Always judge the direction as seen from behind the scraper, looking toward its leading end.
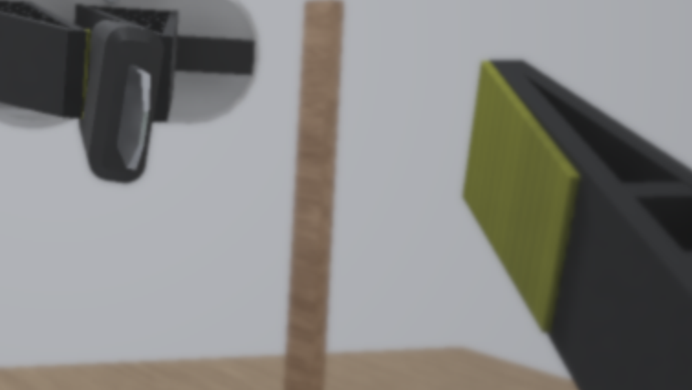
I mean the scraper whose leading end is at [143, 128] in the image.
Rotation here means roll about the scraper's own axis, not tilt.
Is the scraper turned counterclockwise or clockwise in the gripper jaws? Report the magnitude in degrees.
5° counterclockwise
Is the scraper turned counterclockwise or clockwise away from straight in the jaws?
counterclockwise
